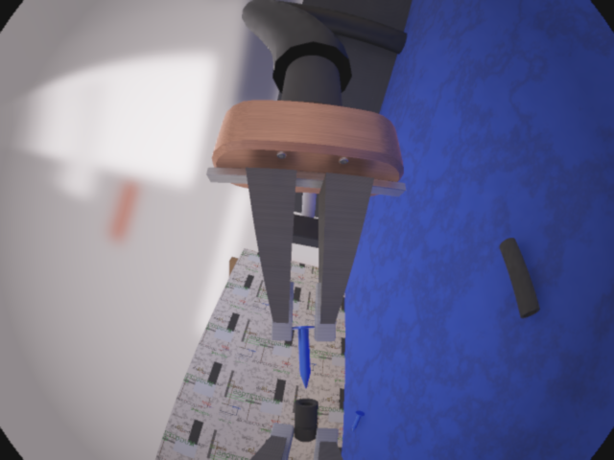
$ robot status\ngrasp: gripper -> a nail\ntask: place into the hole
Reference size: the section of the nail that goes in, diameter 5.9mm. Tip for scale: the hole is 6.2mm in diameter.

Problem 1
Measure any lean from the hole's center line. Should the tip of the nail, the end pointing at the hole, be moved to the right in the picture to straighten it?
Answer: No

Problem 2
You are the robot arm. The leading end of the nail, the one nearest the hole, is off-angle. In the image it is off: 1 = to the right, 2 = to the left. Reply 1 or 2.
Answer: 1

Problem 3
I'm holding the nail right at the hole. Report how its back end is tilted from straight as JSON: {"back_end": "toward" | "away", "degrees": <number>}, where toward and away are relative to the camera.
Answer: {"back_end": "away", "degrees": 9}

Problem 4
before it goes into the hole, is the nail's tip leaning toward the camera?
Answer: yes

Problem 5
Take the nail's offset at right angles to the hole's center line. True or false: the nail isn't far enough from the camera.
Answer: False

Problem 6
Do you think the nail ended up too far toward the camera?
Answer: No

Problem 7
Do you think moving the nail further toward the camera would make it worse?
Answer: No
